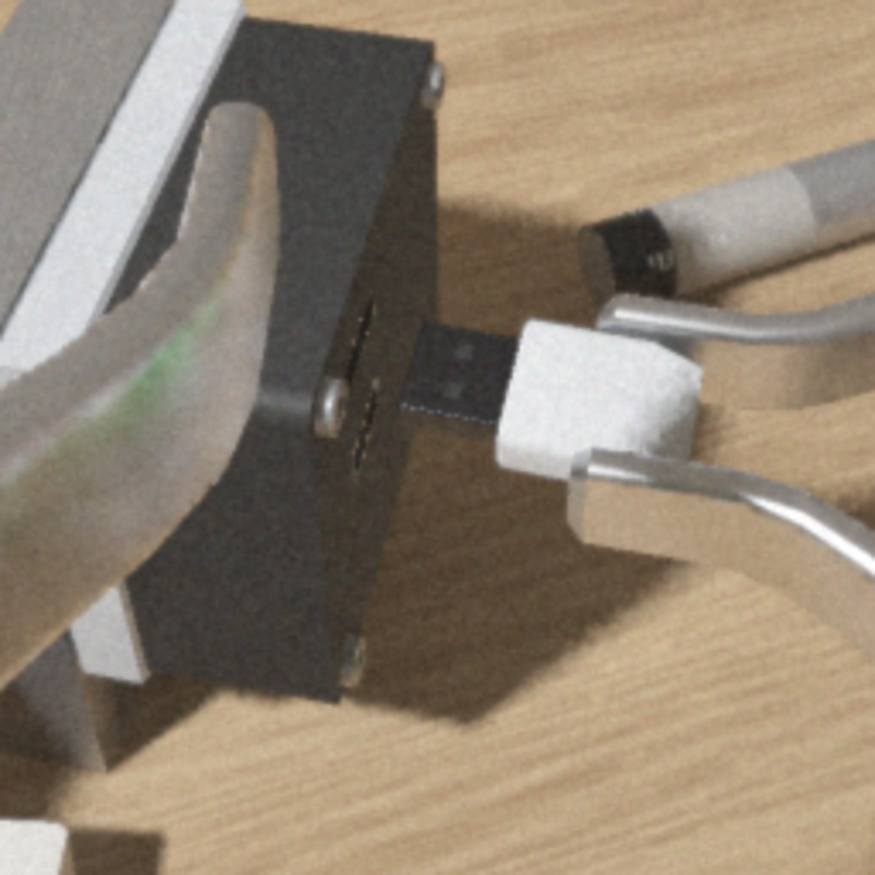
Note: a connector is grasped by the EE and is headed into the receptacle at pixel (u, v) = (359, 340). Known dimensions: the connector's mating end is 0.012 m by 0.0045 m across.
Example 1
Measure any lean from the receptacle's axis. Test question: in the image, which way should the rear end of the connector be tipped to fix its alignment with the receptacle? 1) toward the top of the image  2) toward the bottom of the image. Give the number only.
1
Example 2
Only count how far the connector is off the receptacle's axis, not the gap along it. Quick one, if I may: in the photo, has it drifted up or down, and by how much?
Down, 3 mm
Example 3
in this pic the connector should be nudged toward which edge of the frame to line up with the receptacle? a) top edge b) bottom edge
a
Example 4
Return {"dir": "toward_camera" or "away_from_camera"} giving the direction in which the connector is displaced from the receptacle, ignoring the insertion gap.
{"dir": "toward_camera"}
